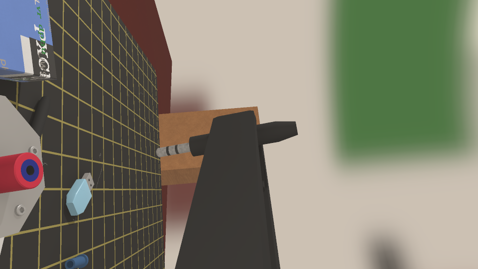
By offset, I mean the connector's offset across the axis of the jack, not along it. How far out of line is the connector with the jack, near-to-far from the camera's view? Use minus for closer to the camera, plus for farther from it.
-1.2 mm
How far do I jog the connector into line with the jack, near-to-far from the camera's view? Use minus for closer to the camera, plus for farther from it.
+1.2 mm
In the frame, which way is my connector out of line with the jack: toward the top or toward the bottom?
bottom
